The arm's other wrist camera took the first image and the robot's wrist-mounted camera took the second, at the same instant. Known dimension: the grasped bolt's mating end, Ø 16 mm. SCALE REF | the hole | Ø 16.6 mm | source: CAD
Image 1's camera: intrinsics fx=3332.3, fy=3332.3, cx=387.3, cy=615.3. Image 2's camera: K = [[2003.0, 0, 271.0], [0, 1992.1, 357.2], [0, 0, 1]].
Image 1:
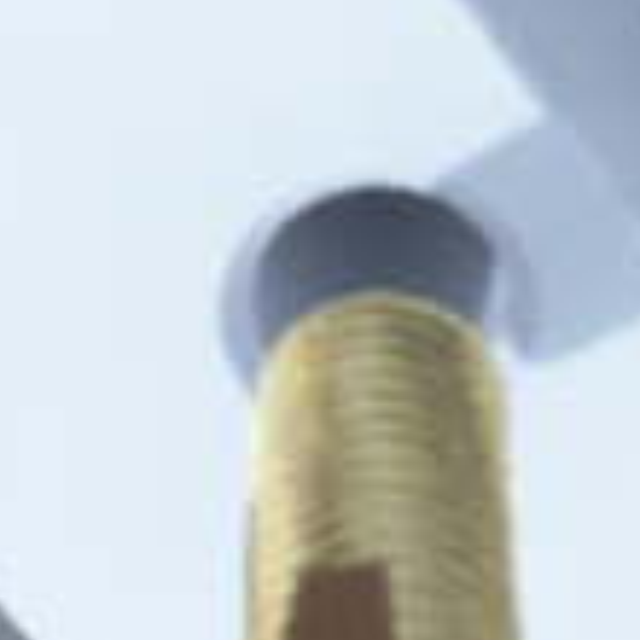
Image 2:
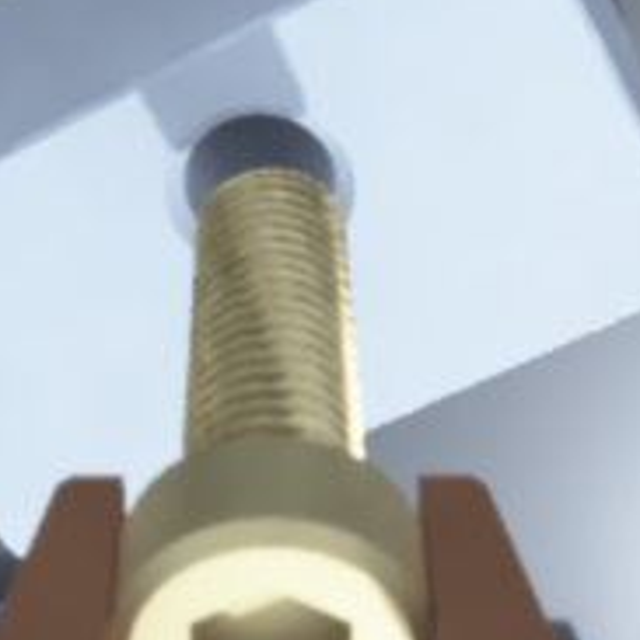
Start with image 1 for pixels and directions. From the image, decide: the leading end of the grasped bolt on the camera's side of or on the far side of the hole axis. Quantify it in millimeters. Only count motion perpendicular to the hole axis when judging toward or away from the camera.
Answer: 1.2 mm to the far side
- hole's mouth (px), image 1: [379, 315]
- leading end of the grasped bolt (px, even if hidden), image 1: [381, 400]
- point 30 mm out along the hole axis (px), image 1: [377, 569]
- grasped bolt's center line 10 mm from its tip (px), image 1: [380, 484]
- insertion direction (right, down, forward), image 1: [0.00, -0.55, 0.83]
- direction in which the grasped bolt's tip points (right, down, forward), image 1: [0.00, -0.55, 0.83]
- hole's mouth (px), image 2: [259, 191]
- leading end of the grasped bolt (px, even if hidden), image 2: [271, 232]
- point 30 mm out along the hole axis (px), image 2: [258, 344]
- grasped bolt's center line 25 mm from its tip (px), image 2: [271, 366]
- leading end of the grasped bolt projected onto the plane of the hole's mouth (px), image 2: [271, 191]
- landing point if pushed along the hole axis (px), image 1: [381, 332]
